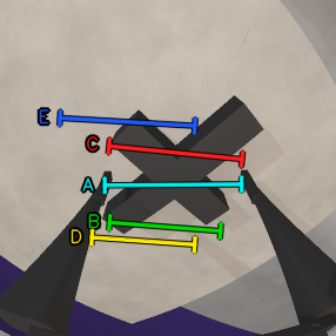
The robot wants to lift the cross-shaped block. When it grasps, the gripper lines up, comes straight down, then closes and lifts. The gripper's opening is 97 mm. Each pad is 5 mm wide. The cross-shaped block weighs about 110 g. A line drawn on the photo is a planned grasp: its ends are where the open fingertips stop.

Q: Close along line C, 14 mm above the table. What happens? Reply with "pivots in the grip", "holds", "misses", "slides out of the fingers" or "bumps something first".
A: holds
